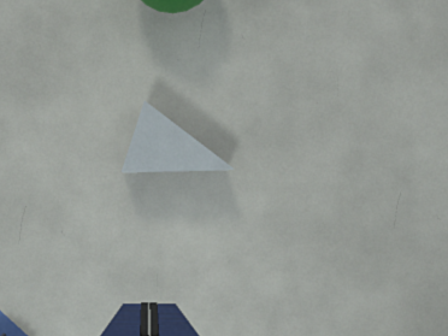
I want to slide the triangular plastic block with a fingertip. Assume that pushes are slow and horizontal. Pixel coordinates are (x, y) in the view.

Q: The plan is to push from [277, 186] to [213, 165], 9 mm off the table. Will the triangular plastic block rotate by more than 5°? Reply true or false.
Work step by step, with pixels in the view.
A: In the view, it goes mostly left.
The center of mass is at [165, 148].
The push's line passes through the center of mass.
Pushing left, through the center of mass, slides it with almost no turn.
Answer: false
